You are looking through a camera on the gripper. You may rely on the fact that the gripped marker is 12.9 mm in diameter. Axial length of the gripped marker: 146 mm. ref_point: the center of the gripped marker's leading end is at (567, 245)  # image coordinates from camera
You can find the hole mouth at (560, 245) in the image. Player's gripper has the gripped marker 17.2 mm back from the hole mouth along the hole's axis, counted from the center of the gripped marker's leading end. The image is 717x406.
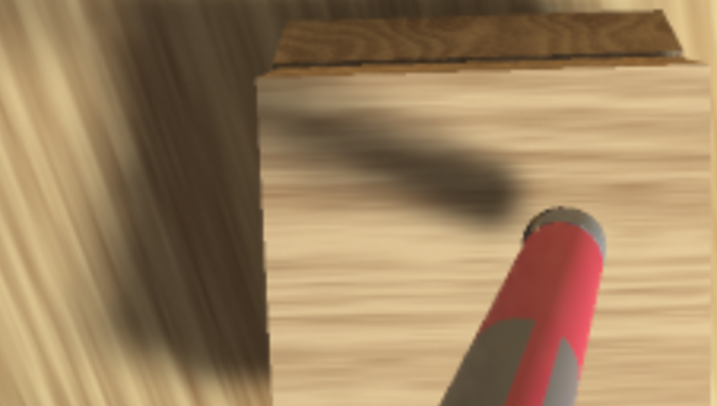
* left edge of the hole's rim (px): (521, 245)
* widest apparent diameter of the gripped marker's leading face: 67 px
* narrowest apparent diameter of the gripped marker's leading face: 65 px
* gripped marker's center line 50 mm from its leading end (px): (540, 320)
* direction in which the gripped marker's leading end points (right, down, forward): [0.15, -0.16, 0.97]
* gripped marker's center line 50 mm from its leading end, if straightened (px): (601, 316)
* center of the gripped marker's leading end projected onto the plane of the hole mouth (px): (558, 227)
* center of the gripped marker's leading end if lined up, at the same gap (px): (569, 264)

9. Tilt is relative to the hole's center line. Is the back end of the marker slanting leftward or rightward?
It slants leftward.

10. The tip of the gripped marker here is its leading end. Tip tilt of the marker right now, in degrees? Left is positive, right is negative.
-9°

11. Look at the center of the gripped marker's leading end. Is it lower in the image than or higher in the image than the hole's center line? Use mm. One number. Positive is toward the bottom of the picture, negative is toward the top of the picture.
-3.2

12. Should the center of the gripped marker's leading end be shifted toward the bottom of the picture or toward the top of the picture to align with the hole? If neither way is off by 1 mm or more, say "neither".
down

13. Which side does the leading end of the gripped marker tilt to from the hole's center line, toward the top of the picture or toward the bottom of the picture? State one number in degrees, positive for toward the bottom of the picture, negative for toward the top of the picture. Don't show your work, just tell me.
-1
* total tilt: 9°
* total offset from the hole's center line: 3.2 mm
